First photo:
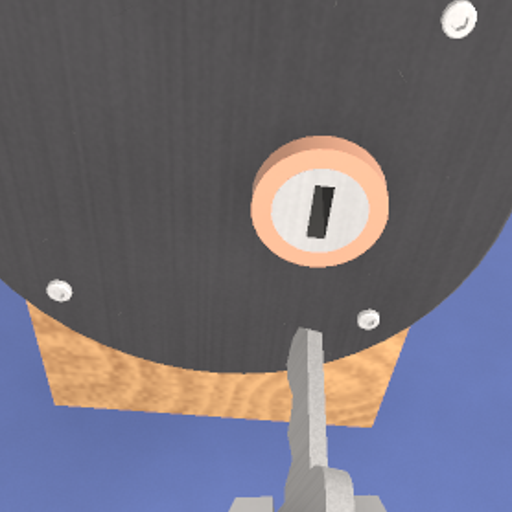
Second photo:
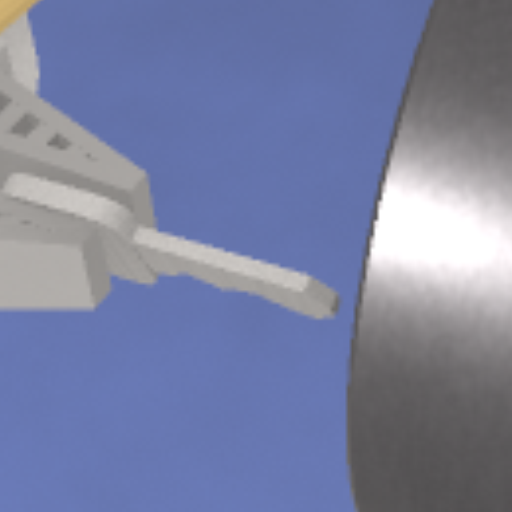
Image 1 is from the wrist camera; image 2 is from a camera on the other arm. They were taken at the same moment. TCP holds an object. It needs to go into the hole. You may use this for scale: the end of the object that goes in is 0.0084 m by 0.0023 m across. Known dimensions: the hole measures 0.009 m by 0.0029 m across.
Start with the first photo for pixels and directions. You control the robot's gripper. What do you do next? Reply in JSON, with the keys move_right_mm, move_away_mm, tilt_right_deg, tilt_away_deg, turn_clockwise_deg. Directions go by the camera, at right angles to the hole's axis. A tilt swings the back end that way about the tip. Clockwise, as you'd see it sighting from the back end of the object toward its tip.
{"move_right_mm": 3.1, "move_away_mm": -11.8, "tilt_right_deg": 0, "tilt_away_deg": 0, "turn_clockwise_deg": -15}
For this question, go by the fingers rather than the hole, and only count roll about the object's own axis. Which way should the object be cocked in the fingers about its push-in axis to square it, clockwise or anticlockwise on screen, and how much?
anticlockwise, 23°
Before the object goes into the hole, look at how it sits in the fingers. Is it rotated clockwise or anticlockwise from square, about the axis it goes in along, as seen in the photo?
It's rotated clockwise from square.
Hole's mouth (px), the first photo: [320, 213]
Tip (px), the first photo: [303, 335]
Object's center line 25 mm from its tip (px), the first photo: [305, 480]
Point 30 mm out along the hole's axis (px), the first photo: [327, 364]
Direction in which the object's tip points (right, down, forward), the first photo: [-0.01, -0.78, 0.63]
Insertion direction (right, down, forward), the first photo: [-0.01, -0.78, 0.63]
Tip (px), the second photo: [336, 305]
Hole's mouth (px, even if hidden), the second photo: [429, 276]
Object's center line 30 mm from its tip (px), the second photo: [125, 242]
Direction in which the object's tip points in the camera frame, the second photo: [0.92, 0.27, -0.26]
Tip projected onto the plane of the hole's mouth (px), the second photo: [437, 334]
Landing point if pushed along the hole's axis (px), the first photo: [302, 276]
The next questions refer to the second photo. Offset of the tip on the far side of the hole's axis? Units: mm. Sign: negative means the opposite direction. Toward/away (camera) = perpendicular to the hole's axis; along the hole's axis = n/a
10.5
